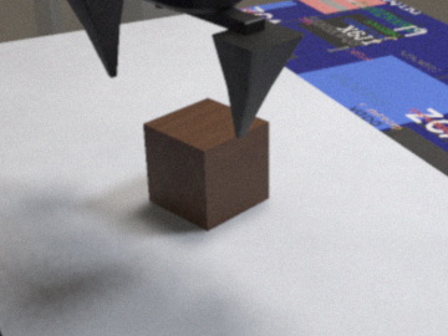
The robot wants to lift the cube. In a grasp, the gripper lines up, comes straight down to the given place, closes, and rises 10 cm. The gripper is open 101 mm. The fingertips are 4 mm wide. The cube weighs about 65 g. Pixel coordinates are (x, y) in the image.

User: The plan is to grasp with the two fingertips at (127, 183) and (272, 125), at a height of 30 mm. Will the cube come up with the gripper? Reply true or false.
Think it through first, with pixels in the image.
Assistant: Way in: clear.
The fingers overlap it by 18 mm from their tips.
Width at the pads: 47 mm
Once gripped, the pads press on it head-on.
Weight: about 65 g
Center of mass: (207, 162), 1 mm horizontally from the middle of where it's gripped
The pads can hold that.
Answer: true
